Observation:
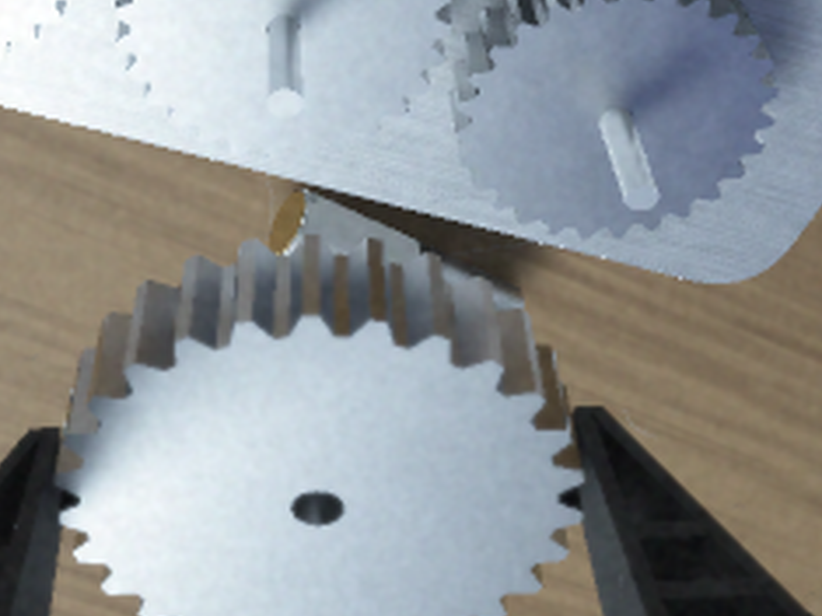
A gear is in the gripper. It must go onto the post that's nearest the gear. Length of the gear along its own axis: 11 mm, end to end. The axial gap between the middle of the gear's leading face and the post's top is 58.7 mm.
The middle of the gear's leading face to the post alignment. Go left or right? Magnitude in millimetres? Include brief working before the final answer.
Leading end at [318, 421], post at [284, 103]
Gap along the axis ≈ 58.7 mm
Pushed straight on, it lands at [304, 85]
Its miss has a component of 20.0 px right
Scale that way ≈ 7.06 px/mm
Offset = 20.0 / 7.06 = 2.8 mm
Answer: Left, 2.8 mm
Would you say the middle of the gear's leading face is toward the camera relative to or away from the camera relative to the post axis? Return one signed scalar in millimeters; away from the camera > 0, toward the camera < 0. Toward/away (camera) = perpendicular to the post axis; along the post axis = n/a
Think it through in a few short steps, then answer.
Leading end at [318, 421], post at [284, 103]
Gap along the axis ≈ 58.7 mm
Pushed straight on, it lands at [304, 85]
Its miss has a component of 17.6 px toward the camera
Scale that way ≈ 5.62 px/mm
Offset = 17.6 / 5.62 = 3.1 mm
Answer: -3.1
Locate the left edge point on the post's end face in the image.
[267, 104]
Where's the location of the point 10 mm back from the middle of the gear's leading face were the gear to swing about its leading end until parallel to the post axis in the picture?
[321, 502]
